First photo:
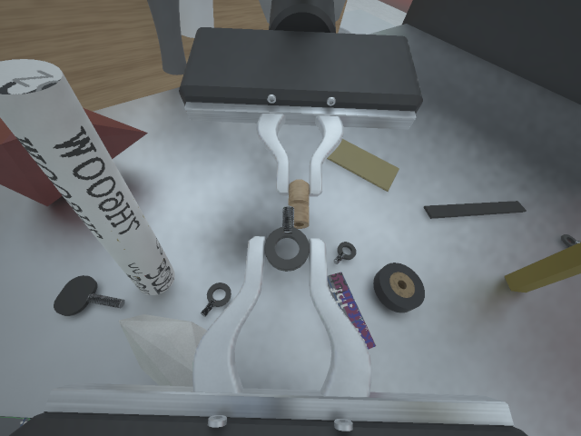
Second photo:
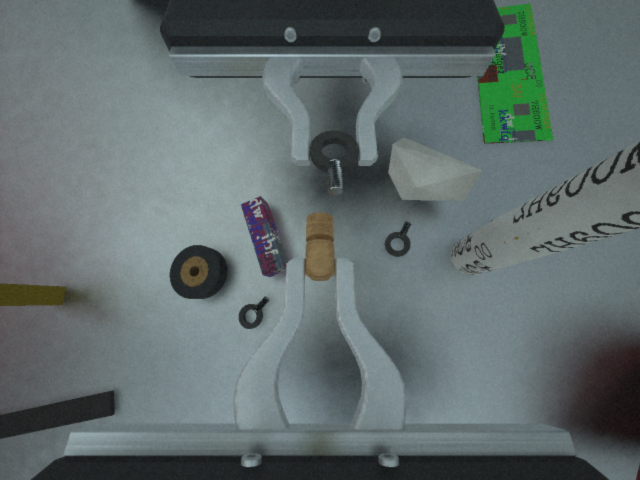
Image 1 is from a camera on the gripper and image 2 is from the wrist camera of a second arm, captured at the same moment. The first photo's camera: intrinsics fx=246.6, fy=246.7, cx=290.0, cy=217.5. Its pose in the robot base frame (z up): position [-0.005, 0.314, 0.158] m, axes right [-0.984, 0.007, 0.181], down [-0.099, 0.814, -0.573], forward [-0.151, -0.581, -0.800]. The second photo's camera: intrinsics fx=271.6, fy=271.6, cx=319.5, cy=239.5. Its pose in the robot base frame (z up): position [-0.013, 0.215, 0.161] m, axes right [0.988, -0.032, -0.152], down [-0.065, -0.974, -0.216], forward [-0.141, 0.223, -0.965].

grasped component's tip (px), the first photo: (288, 208)
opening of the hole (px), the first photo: (298, 224)
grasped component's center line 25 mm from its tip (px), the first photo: (286, 267)
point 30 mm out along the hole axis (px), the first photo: (297, 288)
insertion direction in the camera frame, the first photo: [0.03, -0.91, 0.40]
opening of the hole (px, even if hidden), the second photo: (319, 219)
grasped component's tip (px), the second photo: (335, 191)
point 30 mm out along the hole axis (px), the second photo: (319, 159)
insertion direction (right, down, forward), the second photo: [0.00, 0.91, -0.42]
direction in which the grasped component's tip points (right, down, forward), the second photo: [0.00, 0.91, -0.42]
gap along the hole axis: 0.02 cm
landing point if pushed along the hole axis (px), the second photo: (335, 192)
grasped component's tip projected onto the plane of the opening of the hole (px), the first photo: (288, 207)

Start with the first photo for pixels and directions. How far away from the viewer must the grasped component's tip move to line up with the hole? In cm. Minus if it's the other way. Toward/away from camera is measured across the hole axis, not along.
1.85

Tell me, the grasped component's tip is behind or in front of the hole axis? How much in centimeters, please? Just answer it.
in front, 1.85 cm

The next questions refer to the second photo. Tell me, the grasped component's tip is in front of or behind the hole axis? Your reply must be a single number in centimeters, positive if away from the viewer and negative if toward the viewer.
-1.82

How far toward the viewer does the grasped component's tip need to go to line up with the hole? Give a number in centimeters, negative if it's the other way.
-1.82
